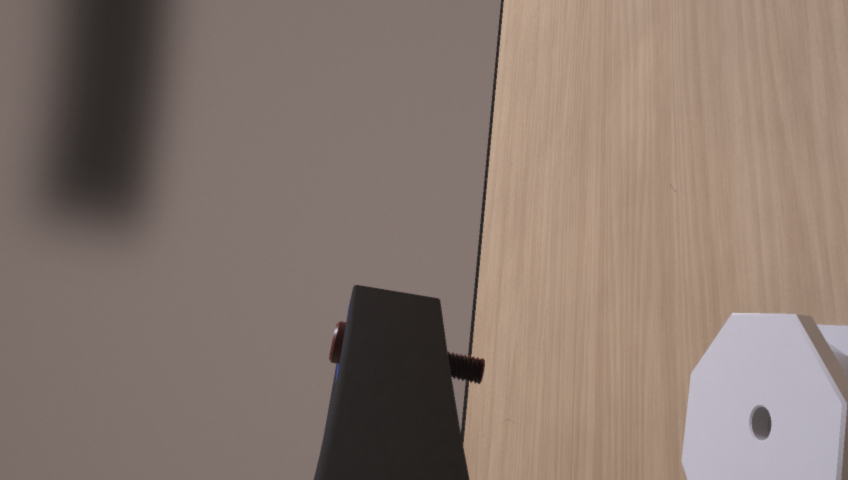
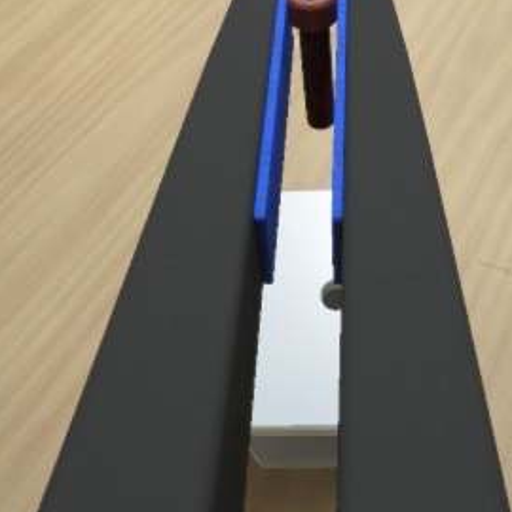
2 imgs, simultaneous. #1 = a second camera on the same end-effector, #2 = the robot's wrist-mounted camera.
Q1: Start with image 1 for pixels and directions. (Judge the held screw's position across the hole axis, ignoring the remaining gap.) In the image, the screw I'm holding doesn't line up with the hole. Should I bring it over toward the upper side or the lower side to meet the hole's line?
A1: lower
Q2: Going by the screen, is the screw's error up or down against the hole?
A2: The error is up on the screen.
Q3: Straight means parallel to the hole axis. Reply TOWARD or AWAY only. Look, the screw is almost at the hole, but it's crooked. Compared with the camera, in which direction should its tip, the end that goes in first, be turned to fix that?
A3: AWAY
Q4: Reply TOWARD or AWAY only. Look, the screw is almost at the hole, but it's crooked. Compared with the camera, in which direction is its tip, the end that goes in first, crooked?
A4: TOWARD
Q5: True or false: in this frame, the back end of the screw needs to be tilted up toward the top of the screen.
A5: False
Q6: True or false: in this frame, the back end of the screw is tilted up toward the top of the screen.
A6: True
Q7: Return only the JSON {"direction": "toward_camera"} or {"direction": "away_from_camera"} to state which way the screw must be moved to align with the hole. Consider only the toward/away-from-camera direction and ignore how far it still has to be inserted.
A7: {"direction": "toward_camera"}
